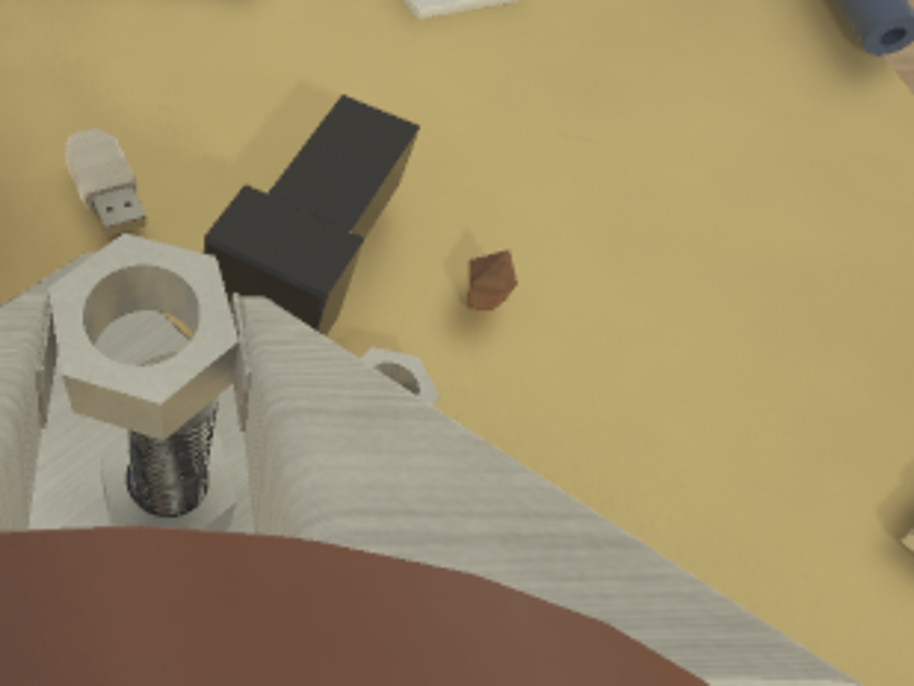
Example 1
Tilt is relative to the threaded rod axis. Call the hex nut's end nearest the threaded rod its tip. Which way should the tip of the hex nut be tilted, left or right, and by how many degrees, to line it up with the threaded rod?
Left, 3.3 degrees
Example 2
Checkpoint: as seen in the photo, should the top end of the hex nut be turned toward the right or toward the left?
right
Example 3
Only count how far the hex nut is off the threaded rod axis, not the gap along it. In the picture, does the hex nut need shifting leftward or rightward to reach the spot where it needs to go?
It needs shifting rightward.
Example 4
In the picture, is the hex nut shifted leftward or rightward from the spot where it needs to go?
It's shifted leftward.
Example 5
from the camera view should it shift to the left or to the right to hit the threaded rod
to the right
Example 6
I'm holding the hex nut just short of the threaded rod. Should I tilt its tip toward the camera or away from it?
Toward the camera.
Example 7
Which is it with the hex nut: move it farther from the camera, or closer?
Move it farther from the camera, 1 mm.
